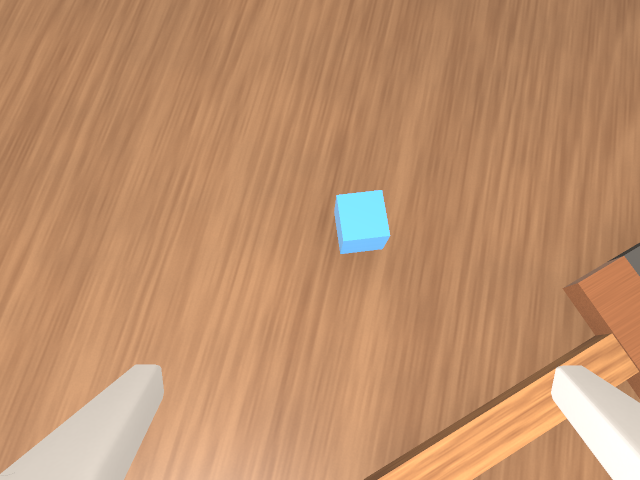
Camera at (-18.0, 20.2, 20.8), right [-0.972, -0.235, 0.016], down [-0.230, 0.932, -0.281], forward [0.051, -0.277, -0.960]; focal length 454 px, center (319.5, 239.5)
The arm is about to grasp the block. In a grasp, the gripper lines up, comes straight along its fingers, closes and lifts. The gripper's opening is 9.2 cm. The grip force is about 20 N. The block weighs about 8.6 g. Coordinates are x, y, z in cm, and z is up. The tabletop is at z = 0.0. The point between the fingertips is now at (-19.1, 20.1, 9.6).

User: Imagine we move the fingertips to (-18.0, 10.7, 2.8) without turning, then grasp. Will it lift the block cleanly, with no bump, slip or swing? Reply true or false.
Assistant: false

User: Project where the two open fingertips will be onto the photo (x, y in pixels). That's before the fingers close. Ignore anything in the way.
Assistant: (259, 152) and (469, 154)

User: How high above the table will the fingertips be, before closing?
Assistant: 2.8 cm
